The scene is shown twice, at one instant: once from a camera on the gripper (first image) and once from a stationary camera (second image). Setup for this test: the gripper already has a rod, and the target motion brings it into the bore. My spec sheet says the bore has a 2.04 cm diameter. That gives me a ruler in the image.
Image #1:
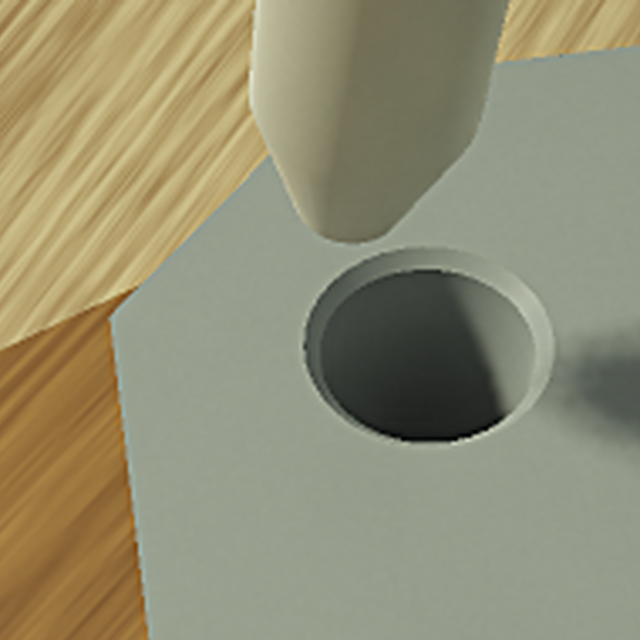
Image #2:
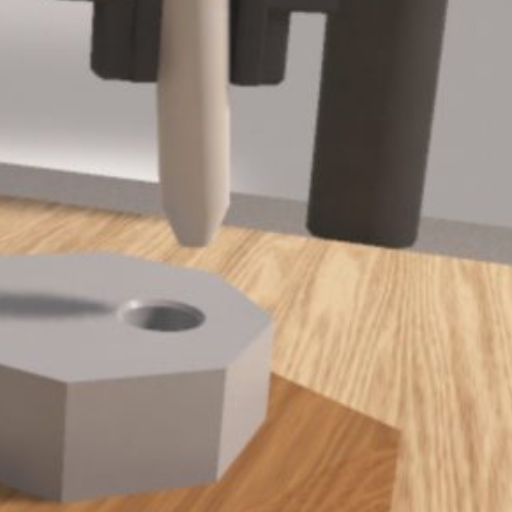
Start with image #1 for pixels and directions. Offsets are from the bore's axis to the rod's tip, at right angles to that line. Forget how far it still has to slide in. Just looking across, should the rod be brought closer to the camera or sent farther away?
farther away
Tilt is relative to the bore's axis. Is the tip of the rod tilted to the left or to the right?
The tip is tilted to the left.
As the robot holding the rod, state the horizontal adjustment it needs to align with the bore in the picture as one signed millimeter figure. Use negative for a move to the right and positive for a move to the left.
-7.9 mm
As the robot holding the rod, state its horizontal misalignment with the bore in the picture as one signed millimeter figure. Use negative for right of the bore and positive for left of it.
+7.9 mm
